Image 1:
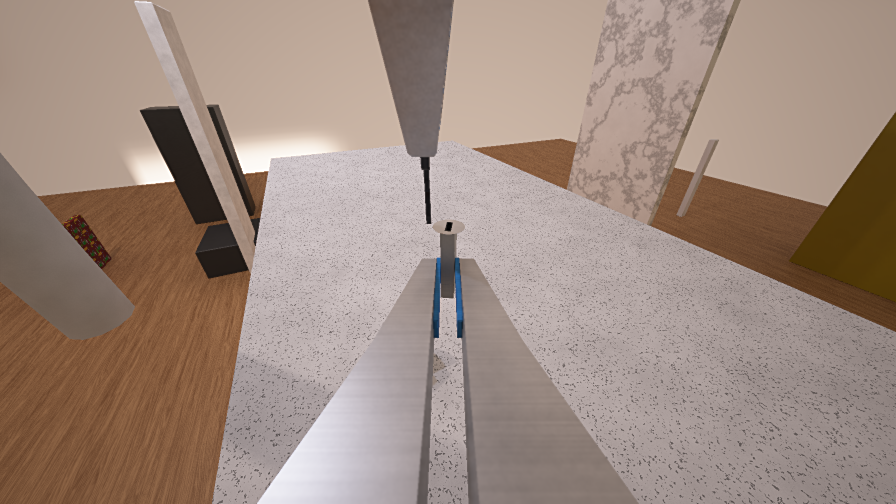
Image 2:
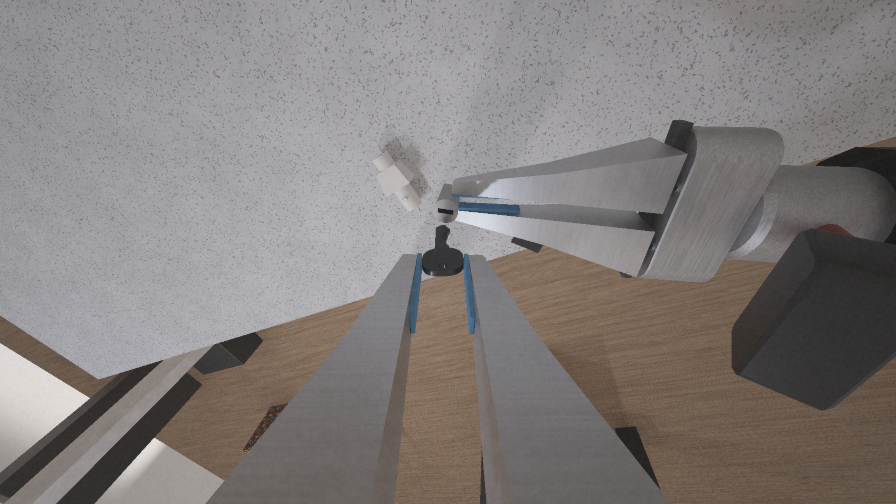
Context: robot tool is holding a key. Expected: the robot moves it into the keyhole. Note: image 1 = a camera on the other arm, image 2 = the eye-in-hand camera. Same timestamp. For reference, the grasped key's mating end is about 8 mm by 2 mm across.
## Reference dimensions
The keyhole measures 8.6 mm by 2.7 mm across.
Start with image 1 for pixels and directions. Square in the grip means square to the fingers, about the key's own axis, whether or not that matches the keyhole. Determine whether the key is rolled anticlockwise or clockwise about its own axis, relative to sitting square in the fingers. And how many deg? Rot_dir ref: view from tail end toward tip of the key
Anticlockwise, 4°
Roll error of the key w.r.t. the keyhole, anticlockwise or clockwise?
Anticlockwise
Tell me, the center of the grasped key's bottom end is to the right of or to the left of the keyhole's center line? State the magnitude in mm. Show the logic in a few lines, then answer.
Tip at (428, 222), keyhole at (448, 226)
Gap along the axis ≈ 1.4 mm
Pushed straight in, it lands at (429, 225)
Its miss has a component of 19.7 px to the left
Scale that way ≈ 2.32 px/mm
Offset = 19.7 / 2.32 = 8.5 mm
So: Left, 8.5 mm
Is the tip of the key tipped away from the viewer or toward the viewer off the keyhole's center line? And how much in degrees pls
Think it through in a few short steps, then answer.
If it were straight, the key would be seen about 64° from end-on
It's seen about 56° from end-on
Its tail end leans 64 - 56 = 8° toward the viewer, so its tip points away from the viewer
So: Away, 8°
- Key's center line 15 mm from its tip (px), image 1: (427, 191)
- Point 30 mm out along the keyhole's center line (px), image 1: (448, 155)
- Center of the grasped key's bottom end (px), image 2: (443, 226)
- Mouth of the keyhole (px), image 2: (445, 211)
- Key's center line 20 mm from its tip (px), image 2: (443, 244)
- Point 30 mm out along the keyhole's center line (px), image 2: (436, 238)
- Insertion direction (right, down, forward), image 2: [0.13, -0.53, 0.84]
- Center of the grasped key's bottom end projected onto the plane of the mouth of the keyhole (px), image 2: (443, 225)
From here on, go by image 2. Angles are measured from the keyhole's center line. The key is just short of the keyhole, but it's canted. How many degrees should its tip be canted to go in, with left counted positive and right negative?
-7°
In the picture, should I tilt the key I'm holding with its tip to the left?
No
